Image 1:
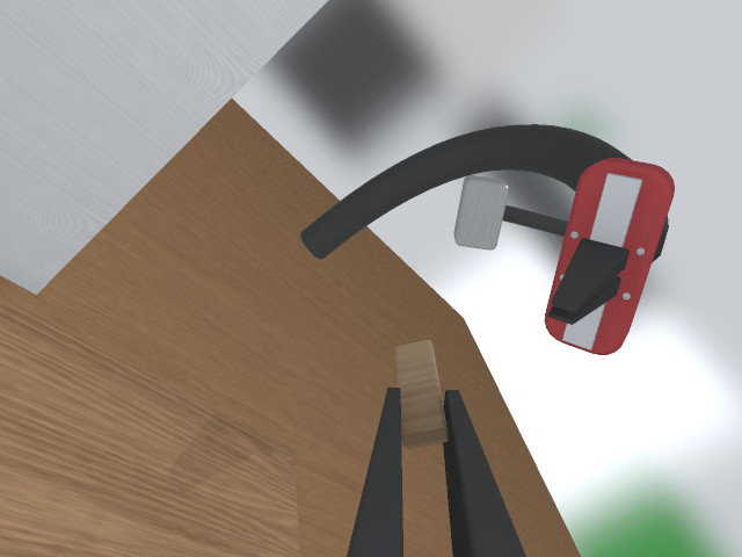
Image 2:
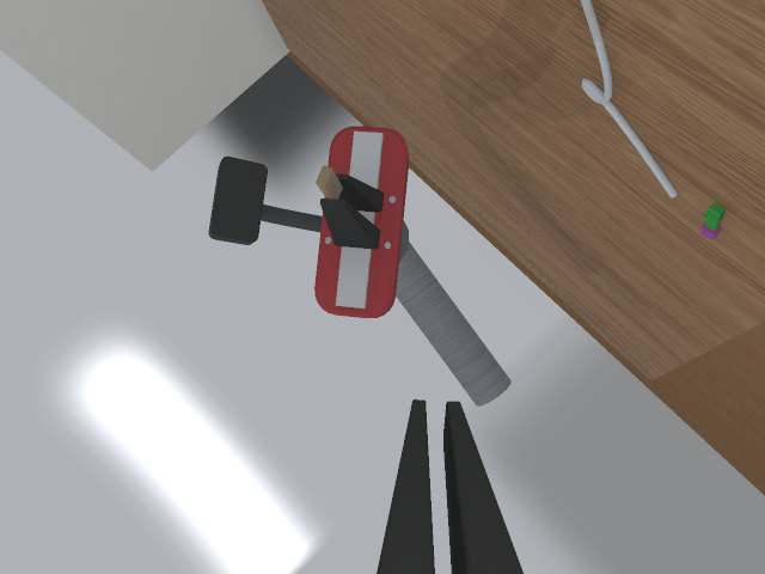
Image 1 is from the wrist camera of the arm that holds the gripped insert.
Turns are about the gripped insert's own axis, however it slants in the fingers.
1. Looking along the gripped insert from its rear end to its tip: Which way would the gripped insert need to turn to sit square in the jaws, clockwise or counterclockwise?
clockwise
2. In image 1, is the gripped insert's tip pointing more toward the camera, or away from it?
away
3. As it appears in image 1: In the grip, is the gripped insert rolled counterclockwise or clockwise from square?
counterclockwise
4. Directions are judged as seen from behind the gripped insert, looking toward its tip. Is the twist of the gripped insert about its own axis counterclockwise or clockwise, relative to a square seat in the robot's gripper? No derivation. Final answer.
counterclockwise
